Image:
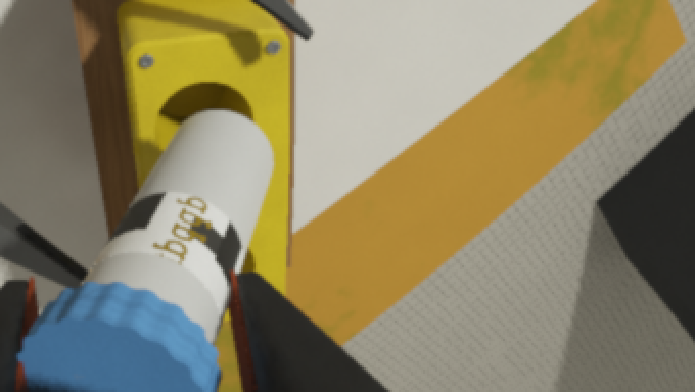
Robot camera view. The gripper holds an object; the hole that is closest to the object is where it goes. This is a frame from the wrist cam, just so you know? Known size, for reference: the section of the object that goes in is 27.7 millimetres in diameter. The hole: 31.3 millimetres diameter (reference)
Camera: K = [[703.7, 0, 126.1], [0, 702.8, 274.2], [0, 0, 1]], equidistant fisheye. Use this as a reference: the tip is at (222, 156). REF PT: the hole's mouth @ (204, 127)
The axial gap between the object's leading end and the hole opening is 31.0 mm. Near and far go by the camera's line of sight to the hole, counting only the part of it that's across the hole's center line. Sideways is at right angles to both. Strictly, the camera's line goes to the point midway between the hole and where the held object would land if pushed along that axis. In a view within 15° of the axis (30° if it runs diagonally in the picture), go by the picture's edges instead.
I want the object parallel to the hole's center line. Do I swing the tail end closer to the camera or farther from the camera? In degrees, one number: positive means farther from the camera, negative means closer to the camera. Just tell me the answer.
10

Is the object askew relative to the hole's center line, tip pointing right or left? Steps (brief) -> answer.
Tip at (222, 156)
50 mm back along its center line: (172, 263)
If it were straight, that would be at (267, 273)
The difference has a component of 85.7 px left
At about 4.76 px/mm, that's 85.7 / 4.76 = 18.0 mm
Its tail end leans asin(18.0 / 50) = 21° that way, so its tip points right
So: Right

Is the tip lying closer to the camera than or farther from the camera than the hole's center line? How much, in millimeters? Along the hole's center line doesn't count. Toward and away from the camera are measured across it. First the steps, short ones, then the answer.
Tip at (222, 156), hole at (204, 127)
Gap along the axis ≈ 31.0 mm
Pushed straight in, it lands at (202, 106)
Its miss has a component of 20.5 px closer to the camera
Scale that way ≈ 2.87 px/mm
Offset = 20.5 / 2.87 = 7.1 mm
So: 7.1 mm closer
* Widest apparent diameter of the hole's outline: 100 px
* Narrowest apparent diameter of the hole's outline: 87 px
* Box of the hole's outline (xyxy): [154, 81, 253, 170]
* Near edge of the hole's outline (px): (188, 85)
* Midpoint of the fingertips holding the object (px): (132, 291)
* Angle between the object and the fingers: 20°
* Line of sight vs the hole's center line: 29°
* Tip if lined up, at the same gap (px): (224, 179)
